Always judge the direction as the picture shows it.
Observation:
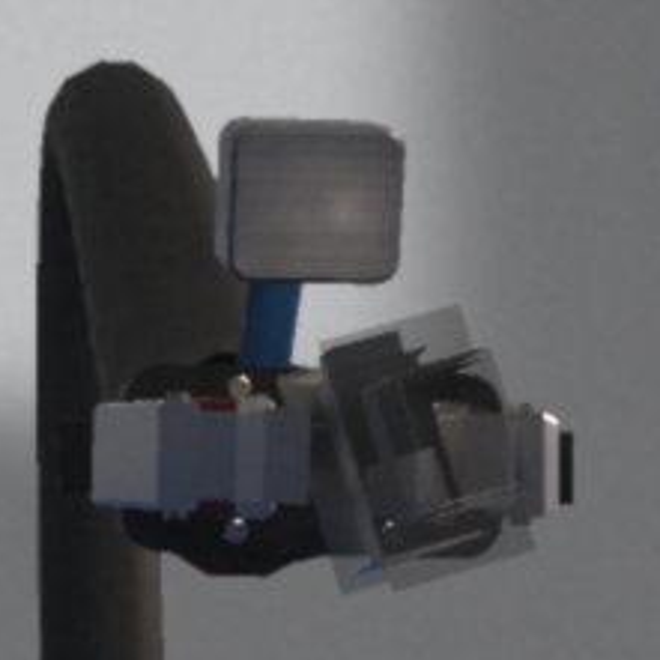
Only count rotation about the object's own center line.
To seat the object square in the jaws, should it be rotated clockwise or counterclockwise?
clockwise

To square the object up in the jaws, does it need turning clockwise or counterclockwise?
clockwise
